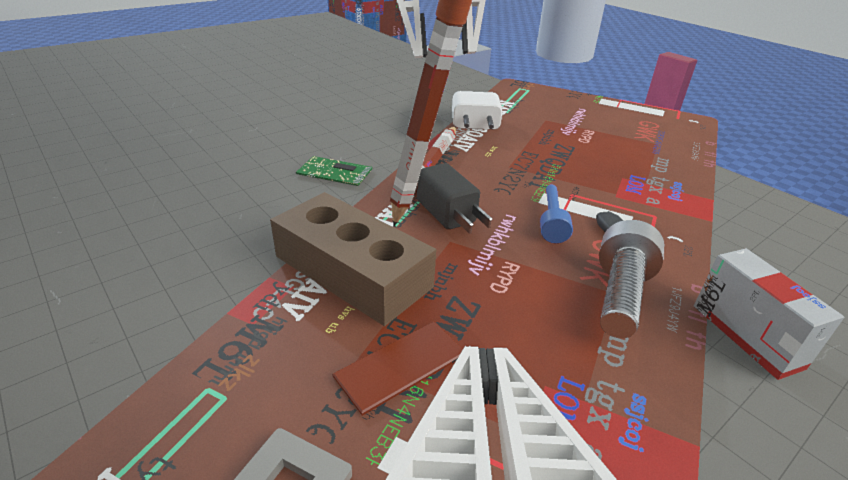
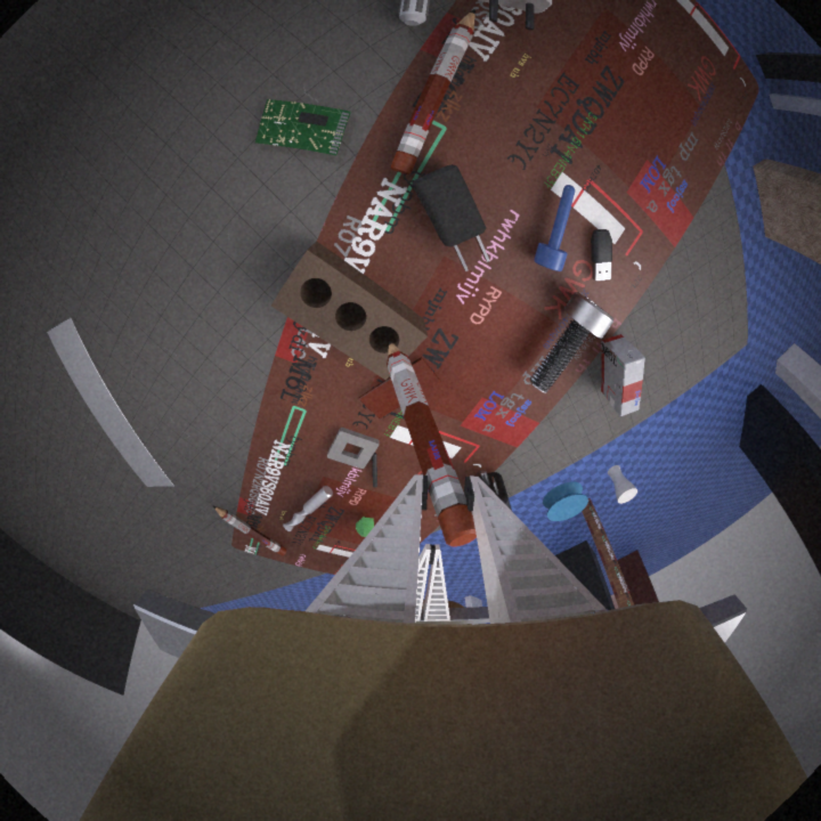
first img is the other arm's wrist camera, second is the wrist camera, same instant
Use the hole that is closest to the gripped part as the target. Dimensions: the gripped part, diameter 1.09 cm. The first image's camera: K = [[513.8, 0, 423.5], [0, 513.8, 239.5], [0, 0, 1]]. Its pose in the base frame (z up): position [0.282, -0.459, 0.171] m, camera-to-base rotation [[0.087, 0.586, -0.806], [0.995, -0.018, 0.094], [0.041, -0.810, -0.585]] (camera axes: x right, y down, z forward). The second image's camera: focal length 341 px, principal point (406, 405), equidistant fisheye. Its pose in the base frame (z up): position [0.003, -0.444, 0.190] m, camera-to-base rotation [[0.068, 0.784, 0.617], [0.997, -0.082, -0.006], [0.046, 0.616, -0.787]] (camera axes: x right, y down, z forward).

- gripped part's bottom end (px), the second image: (390, 342)
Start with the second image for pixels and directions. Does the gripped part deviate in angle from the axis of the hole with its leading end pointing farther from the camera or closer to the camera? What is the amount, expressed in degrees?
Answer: closer, 7 degrees
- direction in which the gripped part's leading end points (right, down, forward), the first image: [-0.24, 0.71, 0.66]
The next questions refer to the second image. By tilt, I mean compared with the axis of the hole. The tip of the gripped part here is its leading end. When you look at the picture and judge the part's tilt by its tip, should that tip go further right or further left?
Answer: The tip should go further right.
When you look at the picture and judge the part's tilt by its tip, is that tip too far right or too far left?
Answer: The tip is too far left.
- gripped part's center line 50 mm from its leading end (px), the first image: (418, 134)
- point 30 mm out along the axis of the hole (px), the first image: (386, 195)
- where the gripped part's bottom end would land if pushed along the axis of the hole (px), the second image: (390, 332)
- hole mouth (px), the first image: (386, 250)
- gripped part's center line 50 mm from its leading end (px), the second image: (416, 410)
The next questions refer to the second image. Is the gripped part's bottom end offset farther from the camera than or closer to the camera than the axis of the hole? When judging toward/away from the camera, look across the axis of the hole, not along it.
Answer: closer
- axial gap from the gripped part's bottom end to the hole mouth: 11.2 mm
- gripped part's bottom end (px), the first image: (394, 225)
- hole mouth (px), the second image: (384, 339)
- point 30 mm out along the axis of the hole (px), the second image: (383, 368)
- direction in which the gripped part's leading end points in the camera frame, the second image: [-0.24, -0.69, 0.68]
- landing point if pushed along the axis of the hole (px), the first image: (394, 244)
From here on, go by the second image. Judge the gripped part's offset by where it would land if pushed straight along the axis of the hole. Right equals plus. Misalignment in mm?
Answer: 3.2 mm
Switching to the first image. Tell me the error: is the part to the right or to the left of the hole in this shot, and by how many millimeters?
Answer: To the right, 3.5 millimeters
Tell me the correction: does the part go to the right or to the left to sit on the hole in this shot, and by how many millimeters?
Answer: To the left, 3.5 millimeters
